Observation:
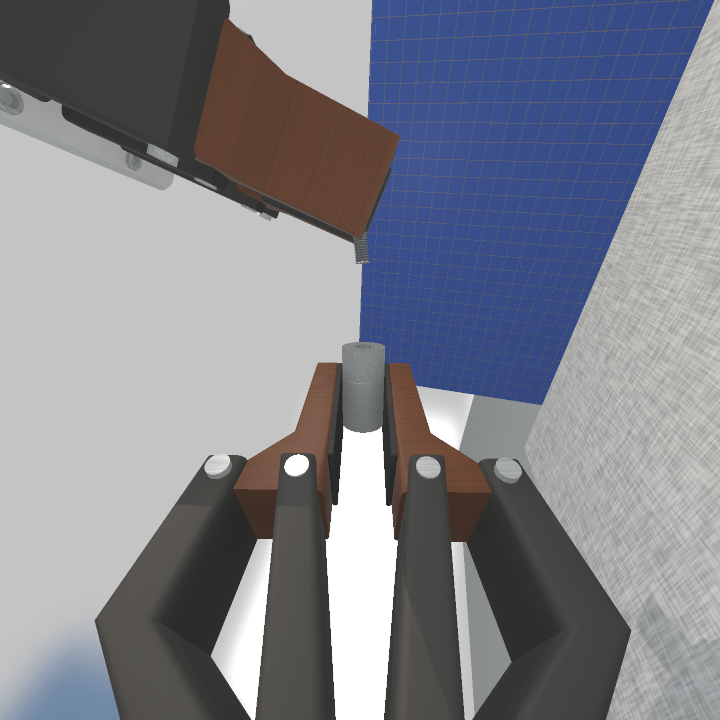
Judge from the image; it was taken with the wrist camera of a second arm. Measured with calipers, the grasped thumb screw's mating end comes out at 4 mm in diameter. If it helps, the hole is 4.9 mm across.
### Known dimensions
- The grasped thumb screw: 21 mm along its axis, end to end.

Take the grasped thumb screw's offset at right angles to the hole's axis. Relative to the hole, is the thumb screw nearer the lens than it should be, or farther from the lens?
Farther

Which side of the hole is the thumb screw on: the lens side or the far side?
the far side

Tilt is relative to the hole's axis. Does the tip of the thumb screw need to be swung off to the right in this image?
No.

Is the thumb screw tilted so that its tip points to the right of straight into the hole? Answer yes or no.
yes

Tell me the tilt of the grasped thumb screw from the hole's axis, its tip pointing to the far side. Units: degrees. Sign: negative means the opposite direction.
-2
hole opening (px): (363, 346)
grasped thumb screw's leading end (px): (362, 263)
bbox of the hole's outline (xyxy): [355, 344, 372, 348]
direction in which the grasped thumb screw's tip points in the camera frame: [0.10, 0.97, 0.24]
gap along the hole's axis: 22.6 mm
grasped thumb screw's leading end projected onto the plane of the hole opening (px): (361, 343)
